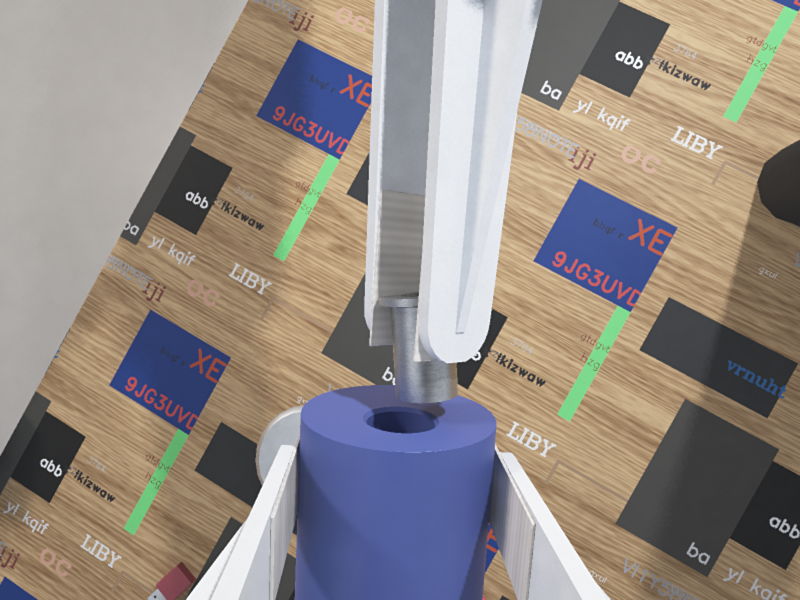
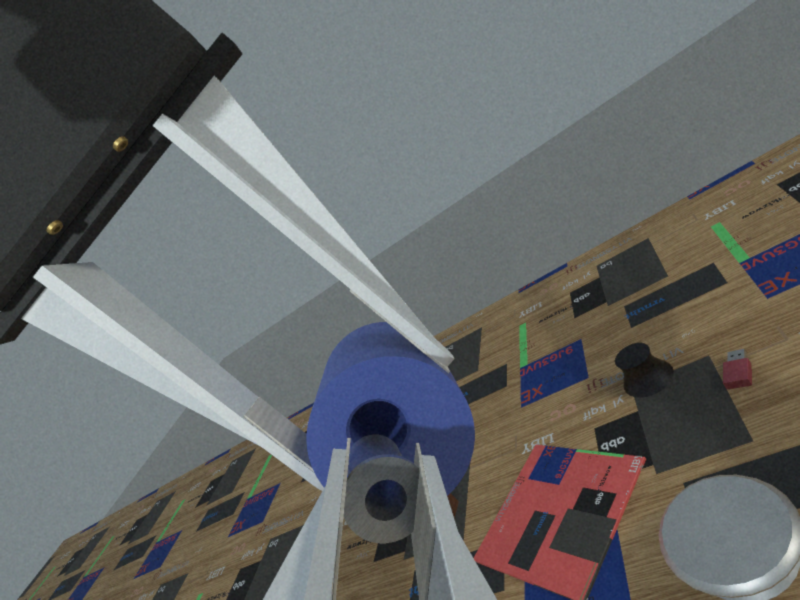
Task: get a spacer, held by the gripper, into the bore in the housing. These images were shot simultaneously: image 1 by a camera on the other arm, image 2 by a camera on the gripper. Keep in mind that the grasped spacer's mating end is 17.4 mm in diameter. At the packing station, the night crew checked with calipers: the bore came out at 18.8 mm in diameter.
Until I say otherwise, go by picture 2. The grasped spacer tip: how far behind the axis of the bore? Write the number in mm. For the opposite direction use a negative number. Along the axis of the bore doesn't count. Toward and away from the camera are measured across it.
8.0
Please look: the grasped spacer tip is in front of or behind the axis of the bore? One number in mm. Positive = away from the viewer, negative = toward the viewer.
8.0
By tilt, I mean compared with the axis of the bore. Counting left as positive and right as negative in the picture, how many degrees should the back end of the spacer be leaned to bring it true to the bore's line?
6°
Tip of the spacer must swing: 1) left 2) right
2
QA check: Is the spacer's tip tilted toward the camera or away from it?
The tip is tilted 3° away from the camera.
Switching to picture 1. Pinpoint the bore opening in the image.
(401, 419)
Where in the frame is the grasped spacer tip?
(426, 394)
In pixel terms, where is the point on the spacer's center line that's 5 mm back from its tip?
(425, 377)
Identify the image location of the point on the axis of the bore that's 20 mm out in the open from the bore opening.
(405, 347)
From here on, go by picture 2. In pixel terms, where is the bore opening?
(378, 430)
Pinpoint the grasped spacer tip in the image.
(373, 461)
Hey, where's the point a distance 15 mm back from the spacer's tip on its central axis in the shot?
(379, 480)
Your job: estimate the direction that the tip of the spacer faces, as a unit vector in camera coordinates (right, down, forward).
[-0.16, -0.07, 0.98]
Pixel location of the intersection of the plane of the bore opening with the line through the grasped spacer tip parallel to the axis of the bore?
(373, 453)
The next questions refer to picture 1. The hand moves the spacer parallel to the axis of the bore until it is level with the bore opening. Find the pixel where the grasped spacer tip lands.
(425, 415)
